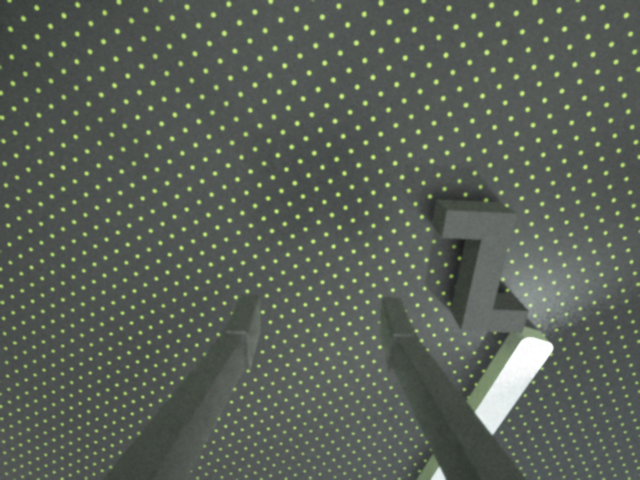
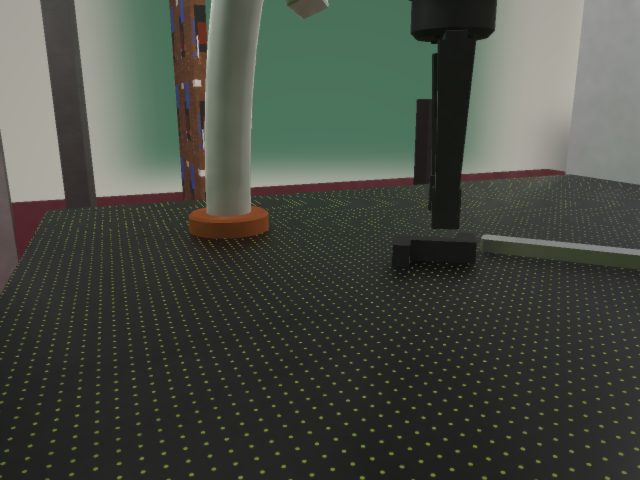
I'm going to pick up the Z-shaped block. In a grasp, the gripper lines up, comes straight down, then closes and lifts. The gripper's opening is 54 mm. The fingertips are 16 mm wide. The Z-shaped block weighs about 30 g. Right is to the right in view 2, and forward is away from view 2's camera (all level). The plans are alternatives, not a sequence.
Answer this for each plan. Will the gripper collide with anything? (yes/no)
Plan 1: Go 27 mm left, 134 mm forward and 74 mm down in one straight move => yes
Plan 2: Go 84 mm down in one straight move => yes
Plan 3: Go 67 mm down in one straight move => yes
